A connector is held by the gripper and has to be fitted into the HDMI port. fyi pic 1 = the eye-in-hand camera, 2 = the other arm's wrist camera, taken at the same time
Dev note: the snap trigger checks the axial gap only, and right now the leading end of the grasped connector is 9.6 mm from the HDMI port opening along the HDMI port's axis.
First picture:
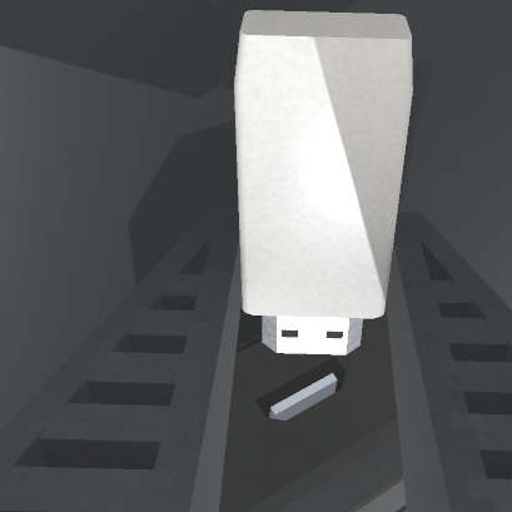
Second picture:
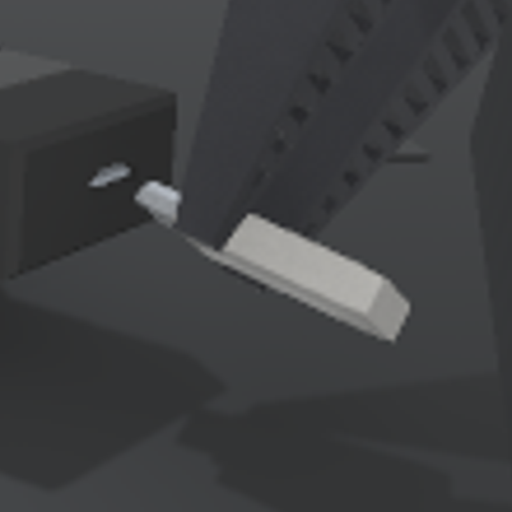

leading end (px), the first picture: [311, 342]
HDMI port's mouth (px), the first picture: [305, 390]
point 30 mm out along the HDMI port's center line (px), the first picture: [327, 264]
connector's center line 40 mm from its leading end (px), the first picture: [322, 95]
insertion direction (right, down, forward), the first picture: [-0.09, 0.75, 0.66]
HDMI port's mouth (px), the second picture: [114, 178]
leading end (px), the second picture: [155, 201]
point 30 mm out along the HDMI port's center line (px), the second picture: [259, 215]
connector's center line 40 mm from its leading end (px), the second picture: [346, 290]
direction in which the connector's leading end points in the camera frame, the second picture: [-0.83, -0.36, 0.43]
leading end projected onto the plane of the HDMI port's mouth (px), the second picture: [110, 189]
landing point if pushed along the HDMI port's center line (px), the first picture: [305, 377]
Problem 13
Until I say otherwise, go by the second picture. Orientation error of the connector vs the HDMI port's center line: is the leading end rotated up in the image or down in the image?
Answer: up
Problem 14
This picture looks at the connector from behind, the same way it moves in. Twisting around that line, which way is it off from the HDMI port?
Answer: Clockwise.
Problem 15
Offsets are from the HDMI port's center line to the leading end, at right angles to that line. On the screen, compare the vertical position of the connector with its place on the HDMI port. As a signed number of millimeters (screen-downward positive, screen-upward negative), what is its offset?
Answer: +2 mm
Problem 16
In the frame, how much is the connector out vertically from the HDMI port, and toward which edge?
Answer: 2 mm, toward the bottom edge
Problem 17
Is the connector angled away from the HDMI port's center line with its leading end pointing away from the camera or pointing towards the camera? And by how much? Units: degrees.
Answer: towards, 1.6°
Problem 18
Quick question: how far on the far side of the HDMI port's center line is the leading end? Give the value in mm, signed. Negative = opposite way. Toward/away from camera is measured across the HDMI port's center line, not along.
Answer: 0
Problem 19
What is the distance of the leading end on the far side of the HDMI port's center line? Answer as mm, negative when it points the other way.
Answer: 0
